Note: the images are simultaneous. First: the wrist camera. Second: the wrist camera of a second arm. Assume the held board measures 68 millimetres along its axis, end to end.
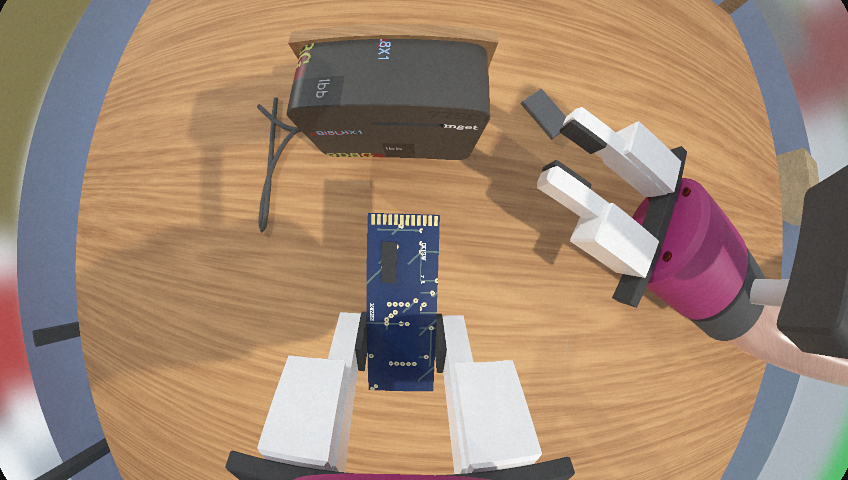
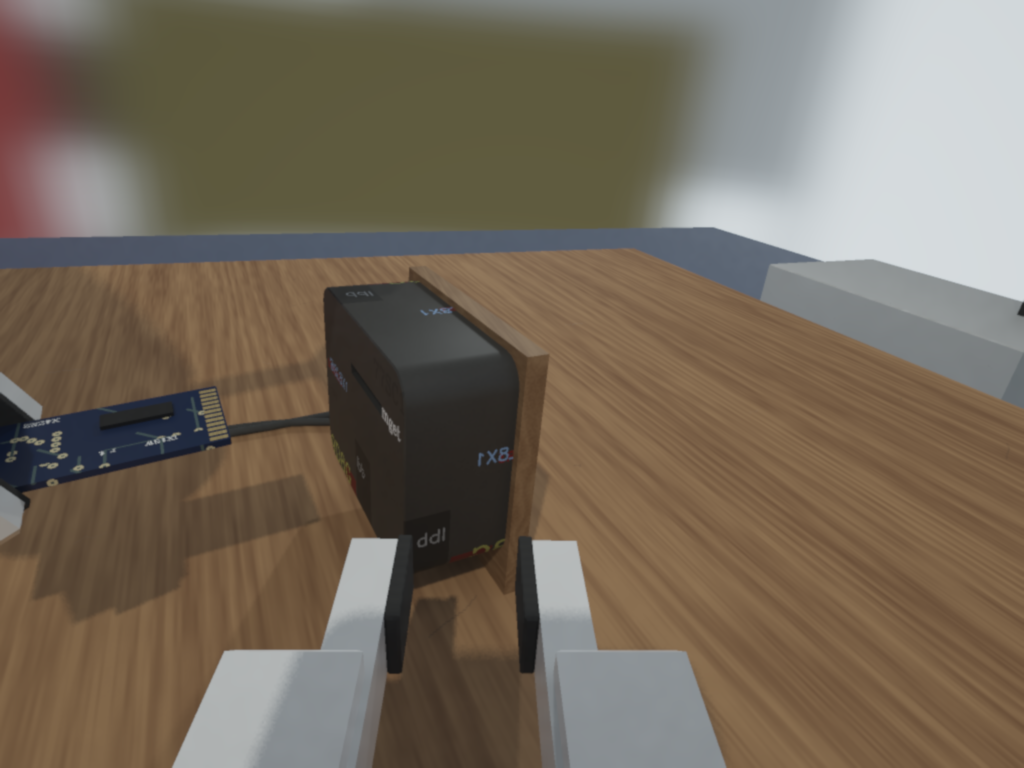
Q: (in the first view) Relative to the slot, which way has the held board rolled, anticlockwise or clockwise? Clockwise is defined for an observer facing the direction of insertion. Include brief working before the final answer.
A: Across its tip, its midline runs from (368, 212) to (439, 214)
Matched to the slot, that would run from (368, 213) to (439, 214)
So it's rolled about 2° clockwise
Answer: clockwise
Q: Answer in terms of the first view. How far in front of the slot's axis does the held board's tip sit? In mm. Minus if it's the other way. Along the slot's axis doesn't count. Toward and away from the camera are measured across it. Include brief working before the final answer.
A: The first view: tip at (403, 213), slot at (407, 124)
The second view: tip at (223, 413), slot at (365, 387)
Let g be the gap along the axis, d the offset away from the first view's camera, and s the offset to the right in the first view
s ≈ 0.6 mm
In the first view it looks 31.1 mm out along the axis: 0.92 g + 0.4 d = 31.1
In the second view it looks 1.0 mm across the axis (down is positive): 0.86 d + 0.51 s = 1.0
Solving: g = 33.5 mm, d = 0.8 mm
Answer: -0.8
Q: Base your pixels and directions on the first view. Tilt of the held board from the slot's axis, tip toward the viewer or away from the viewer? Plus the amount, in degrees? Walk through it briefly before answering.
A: If it were straight, the held board would be seen about 83° from end-on
It's seen about 87° from end-on
Its tail end leans 87 - 83 = 4° away from the viewer, so its tip points toward the viewer
Answer: toward, 4 deg
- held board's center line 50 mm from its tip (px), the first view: (401, 349)
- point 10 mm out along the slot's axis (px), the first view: (405, 149)
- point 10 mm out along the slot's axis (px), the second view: (326, 393)
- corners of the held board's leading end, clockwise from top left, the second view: (216, 385), (230, 438), (232, 444), (217, 391)
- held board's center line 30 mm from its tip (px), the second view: (69, 445)
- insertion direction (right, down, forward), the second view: [0.87, -0.14, 0.46]
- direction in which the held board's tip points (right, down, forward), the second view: [0.87, -0.20, 0.45]
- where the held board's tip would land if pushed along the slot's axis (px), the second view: (366, 391)
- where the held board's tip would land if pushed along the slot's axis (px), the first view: (408, 125)
